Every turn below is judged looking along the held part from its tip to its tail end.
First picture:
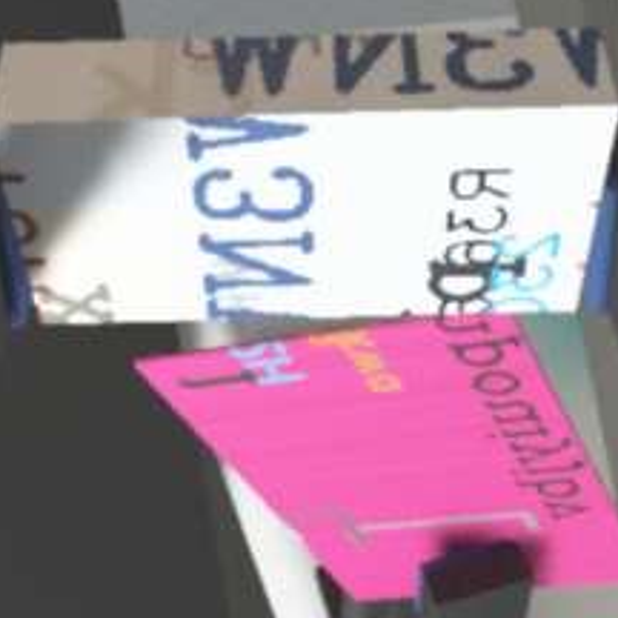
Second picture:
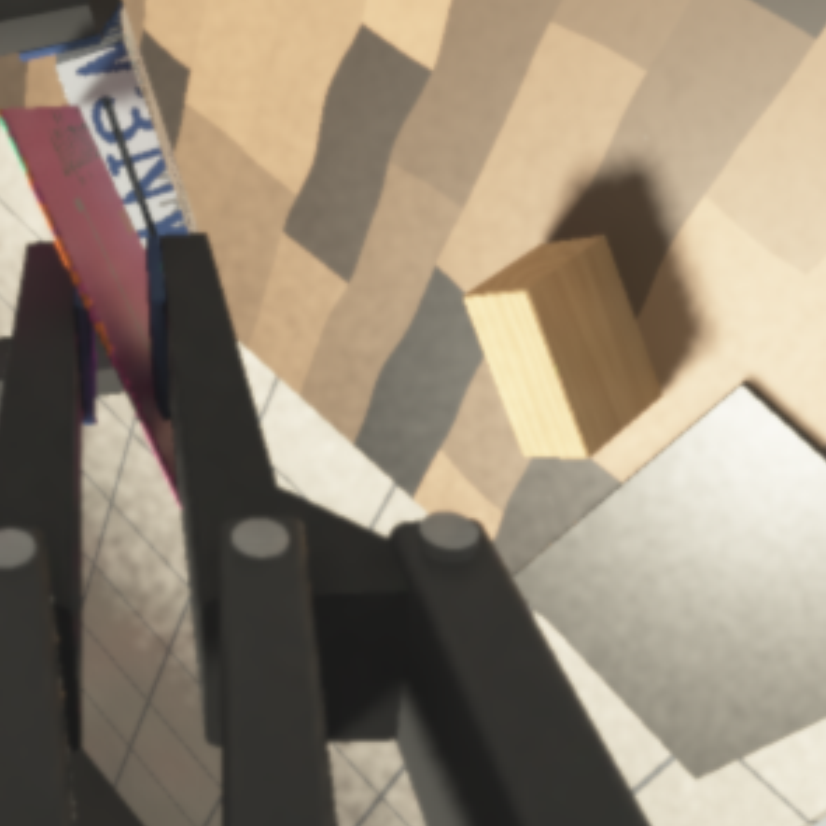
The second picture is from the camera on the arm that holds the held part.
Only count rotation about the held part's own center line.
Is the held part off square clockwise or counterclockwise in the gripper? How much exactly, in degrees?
clockwise, 22°
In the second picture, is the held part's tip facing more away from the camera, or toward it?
away
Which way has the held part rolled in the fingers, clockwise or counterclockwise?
clockwise
